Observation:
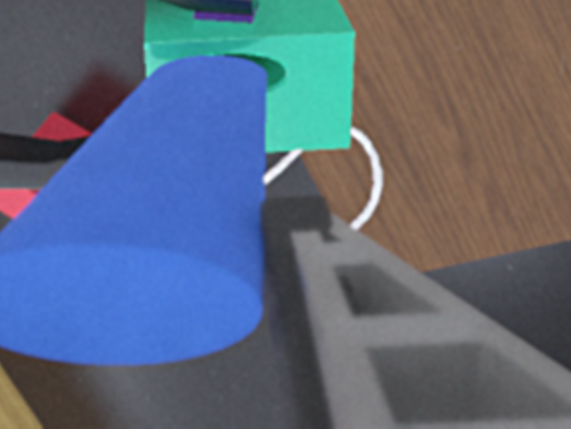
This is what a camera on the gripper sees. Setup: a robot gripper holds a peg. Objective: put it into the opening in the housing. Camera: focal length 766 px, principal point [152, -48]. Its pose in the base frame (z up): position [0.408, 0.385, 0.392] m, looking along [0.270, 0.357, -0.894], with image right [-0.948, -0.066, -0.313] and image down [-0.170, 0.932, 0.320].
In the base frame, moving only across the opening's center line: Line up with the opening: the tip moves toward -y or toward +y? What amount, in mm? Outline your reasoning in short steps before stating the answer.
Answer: Move to the right ≈ 4.5 mm, along [-0.93, -0.23, -0.30]
Move further from the camera ≈ 4.1 mm, along [-0.21, 0.97, -0.07]
y: 4.5 × -0.23 + 4.1 × 0.97 = 2.9 mm
Answer: +y, 2.9 mm
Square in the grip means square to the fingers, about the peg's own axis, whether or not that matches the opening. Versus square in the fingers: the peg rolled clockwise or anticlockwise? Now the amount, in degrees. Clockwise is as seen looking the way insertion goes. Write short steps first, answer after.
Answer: Across its tip, its midline runs from [152, 78] to [265, 76]
Square in the fingers, that would run from [152, 79] to [265, 74]
So it's rolled about 1° clockwise
Answer: Clockwise, 1°
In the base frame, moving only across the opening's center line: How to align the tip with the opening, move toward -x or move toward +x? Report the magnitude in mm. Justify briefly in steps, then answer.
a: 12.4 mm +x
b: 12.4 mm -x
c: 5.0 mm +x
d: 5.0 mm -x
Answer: Move to the right ≈ 4.5 mm, along [-0.93, -0.23, -0.30]
Move further from the camera ≈ 4.1 mm, along [-0.21, 0.97, -0.07]
x: 4.5 × -0.93 + 4.1 × -0.21 = -5.0 mm
Answer: d
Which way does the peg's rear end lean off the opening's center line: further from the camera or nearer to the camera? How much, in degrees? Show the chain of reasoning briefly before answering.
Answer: Tip at [208, 77]
50 mm back along its center line: [184, 126]
If it were straight, that would be at [226, 224]
The difference has a component of 89.2 px nearer to the camera
At about 4.85 px/mm, that's 89.2 / 4.85 = 18.4 mm
Its rear end leans asin(18.4 / 50) = 22° that way, so its tip points further from the camera
Answer: Nearer, 22°
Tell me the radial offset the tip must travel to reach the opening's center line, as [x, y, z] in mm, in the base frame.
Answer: [-5.1, 3.0, -1.7]
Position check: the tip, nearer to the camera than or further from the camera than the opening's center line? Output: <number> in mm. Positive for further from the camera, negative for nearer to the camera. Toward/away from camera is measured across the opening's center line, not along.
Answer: -4.1
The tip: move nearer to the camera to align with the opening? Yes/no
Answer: No
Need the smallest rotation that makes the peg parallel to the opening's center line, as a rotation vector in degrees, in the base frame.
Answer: [-19, -10, -6]
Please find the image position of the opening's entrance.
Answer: [227, 76]
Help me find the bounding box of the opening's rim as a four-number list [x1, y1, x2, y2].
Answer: [169, 55, 285, 97]
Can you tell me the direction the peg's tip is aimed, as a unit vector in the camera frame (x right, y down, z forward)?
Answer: [0.15, -0.01, 0.99]
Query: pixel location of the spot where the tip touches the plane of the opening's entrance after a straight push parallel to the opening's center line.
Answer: [206, 64]
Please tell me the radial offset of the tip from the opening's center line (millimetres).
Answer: 6.1 mm
